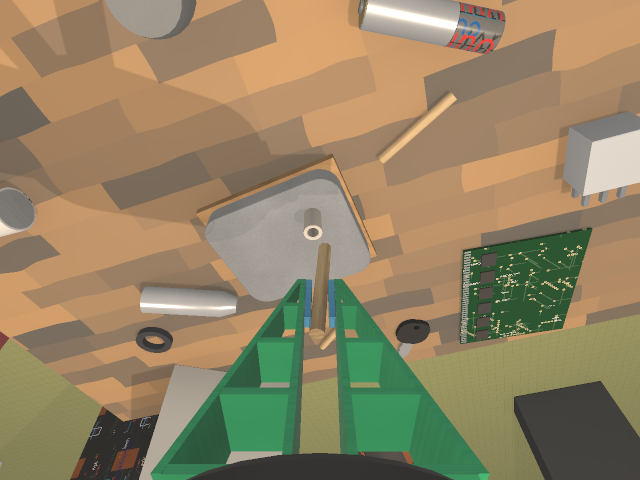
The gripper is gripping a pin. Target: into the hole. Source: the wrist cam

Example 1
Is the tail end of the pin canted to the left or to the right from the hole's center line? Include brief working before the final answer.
Leading end at (324, 247)
30 mm back along its center line: (319, 308)
If it were straight, that would be at (329, 308)
The difference has a component of 9.7 px to the left
At about 3.23 px/mm, that's 9.7 / 3.23 = 3.0 mm
Its tail end leans asin(3.0 / 30) = 6° that way, so its leading end points to the right
Answer: Left

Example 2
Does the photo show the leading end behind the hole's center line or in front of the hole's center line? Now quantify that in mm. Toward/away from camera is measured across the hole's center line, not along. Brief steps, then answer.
Leading end at (324, 247), hole at (313, 232)
Gap along the axis ≈ 24.2 mm
Pushed straight in, it lands at (322, 211)
Its miss has a component of 20.7 px toward the viewer
Scale that way ≈ 1.88 px/mm
Offset = 20.7 / 1.88 = 11.0 mm
Answer: In front, 11.0 mm

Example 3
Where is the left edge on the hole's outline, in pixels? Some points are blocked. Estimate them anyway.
(307, 233)

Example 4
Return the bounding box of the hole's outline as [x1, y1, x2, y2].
[307, 228, 318, 237]

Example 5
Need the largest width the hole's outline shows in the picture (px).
11 px

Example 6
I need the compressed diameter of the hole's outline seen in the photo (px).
9 px

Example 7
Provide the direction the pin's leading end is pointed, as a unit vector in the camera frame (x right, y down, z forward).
[0.07, -0.61, 0.79]

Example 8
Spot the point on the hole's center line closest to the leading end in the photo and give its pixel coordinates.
(314, 269)
